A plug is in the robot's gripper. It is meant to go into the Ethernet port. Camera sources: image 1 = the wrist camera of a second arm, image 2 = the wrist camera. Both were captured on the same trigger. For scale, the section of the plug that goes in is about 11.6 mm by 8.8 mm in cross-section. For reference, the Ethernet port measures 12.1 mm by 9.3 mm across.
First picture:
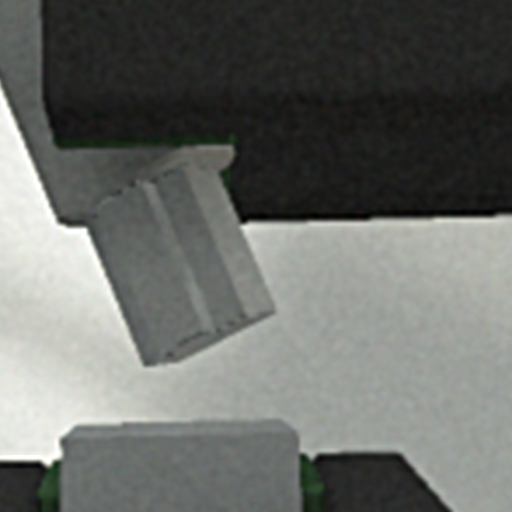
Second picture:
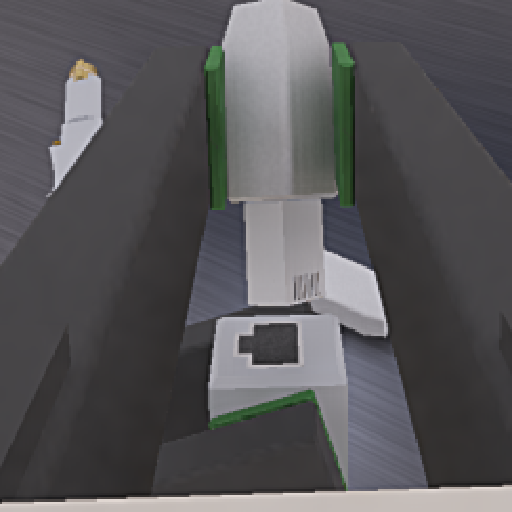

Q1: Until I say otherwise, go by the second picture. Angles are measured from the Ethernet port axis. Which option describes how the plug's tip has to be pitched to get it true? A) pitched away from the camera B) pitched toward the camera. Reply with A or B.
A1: A
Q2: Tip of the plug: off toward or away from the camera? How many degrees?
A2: Toward, 21°
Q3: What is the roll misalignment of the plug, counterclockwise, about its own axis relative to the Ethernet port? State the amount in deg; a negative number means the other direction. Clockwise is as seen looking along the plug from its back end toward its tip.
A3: -31
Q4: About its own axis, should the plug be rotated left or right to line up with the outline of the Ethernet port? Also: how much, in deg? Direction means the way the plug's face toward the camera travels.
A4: right, 31 degrees
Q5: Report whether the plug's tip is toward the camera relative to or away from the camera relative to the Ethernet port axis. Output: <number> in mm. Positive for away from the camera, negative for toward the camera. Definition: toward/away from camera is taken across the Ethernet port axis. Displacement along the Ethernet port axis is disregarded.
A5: -3.1
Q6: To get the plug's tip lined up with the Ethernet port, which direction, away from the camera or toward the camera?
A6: away
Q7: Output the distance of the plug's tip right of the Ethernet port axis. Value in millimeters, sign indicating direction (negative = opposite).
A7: 2.1
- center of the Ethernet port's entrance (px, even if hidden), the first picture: (180, 432)
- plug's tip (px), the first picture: (211, 340)
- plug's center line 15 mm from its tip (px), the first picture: (148, 193)
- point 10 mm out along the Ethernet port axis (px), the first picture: (177, 323)
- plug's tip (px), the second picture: (288, 301)
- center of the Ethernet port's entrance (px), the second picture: (275, 343)
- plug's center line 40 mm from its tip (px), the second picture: (276, 37)
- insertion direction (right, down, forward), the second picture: [0.02, 0.97, 0.23]
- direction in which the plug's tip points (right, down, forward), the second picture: [0.04, 0.99, -0.13]
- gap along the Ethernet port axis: 8.7 mm
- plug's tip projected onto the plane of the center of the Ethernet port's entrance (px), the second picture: (289, 353)
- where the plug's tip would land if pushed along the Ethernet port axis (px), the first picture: (213, 434)
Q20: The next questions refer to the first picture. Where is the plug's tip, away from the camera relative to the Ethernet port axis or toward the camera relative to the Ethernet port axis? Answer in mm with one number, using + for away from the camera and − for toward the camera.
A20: 2.1
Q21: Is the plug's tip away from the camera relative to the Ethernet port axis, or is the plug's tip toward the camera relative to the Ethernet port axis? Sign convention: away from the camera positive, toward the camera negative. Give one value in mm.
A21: 2.1
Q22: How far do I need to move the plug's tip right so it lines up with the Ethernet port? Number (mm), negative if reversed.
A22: -3.0
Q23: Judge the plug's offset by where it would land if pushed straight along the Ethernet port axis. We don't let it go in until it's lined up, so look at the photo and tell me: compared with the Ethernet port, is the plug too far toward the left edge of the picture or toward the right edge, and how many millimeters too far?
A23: Toward the right edge, 3.0 mm
